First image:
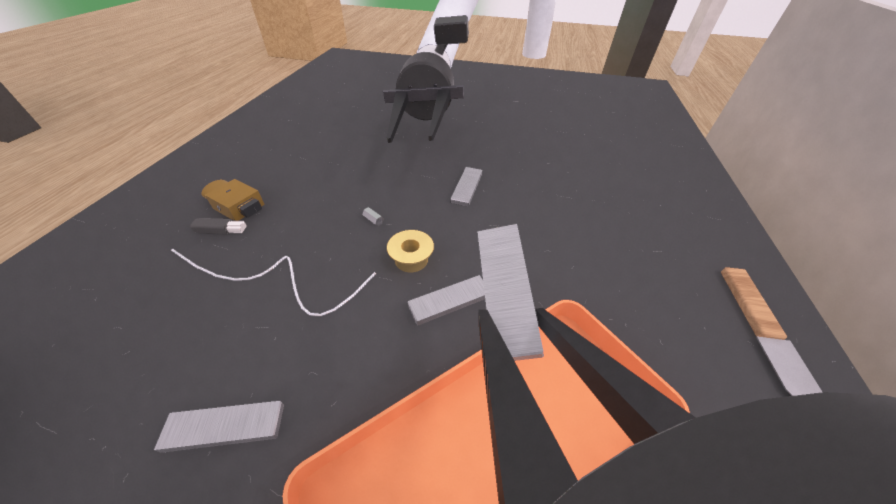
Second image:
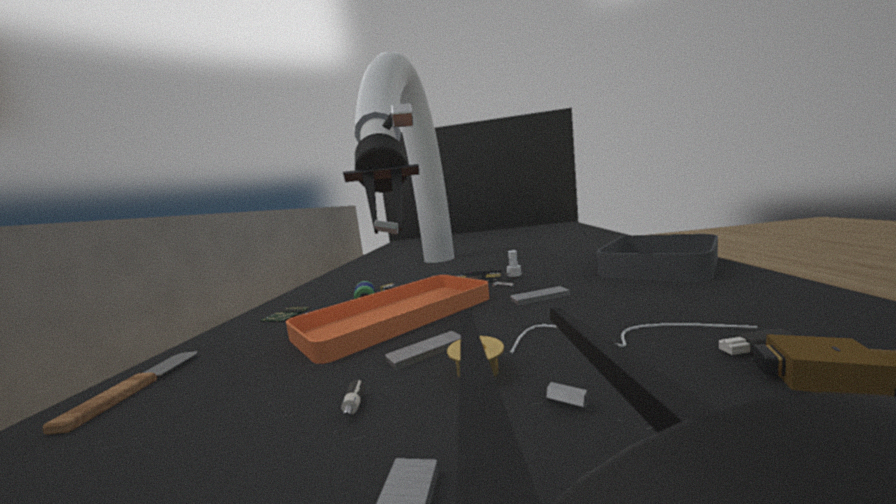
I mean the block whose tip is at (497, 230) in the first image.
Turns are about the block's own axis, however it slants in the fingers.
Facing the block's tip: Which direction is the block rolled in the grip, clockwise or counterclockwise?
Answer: Clockwise

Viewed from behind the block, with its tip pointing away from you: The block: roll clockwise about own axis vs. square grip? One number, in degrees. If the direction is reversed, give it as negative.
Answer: -16

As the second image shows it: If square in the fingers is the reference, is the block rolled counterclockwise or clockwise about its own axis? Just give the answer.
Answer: Clockwise

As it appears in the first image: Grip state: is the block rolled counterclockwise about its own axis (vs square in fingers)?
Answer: Yes
